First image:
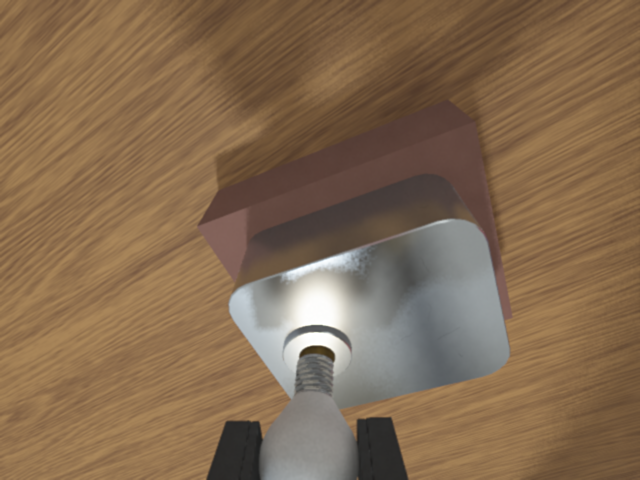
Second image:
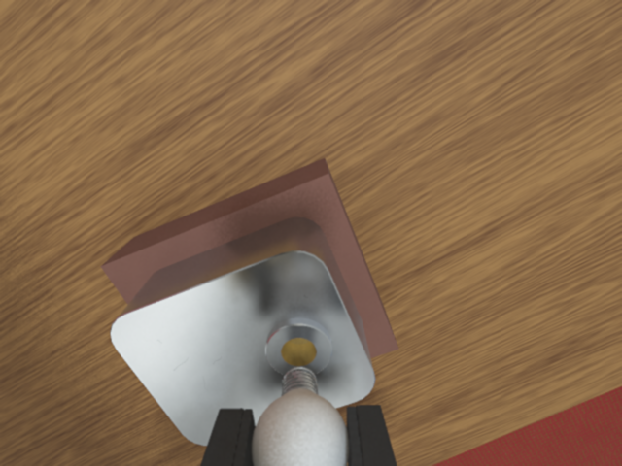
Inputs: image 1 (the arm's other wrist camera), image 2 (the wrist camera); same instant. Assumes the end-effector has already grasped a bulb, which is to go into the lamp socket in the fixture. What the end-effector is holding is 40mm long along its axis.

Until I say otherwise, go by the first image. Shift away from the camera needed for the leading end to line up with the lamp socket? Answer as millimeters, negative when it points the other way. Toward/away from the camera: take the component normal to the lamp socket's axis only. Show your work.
The first image: leading end at (315, 363), lamp socket at (317, 357)
The second image: leading end at (299, 381), lamp socket at (298, 352)
Let g be the gap along the axis, d the offset away from the first image's camera, and s the offset to the right in the first image
s ≈ -0.5 mm
In the first image it looks 1.9 mm out along the axis: 0.76 g + 0.65 d = 1.9
In the second image it looks 9.4 mm out along the axis: 0.65 g - 0.76 d = 9.4
Solving: g = 7.6 mm, d = -5.9 mm
Final answer: +5.9
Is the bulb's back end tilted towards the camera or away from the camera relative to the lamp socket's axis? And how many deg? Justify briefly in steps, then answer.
Leading end at (315, 363)
30 mm back along its center line: (308, 470)
If it were straight, that would be at (311, 462)
The difference has a component of 10.2 px away from the camera
At about 2.06 px/mm, that's 10.2 / 2.06 = 5.0 mm
Its back end leans asin(5.0 / 30) = 10° that way, so its leading end points towards the camera
Final answer: away, 10°
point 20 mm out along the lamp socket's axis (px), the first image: (315, 411)
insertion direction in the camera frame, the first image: [0.02, -0.54, 0.84]
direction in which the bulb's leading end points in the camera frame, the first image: [0.05, -0.67, 0.74]
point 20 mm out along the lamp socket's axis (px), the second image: (297, 397)
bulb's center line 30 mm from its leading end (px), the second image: (300, 452)
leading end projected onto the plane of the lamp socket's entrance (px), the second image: (300, 365)
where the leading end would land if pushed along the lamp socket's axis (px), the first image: (316, 345)
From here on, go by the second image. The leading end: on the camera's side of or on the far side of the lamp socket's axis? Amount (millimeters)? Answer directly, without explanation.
far side, 6.0 mm
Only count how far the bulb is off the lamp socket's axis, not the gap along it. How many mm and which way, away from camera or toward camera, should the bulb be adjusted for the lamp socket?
6.0 mm toward the camera.
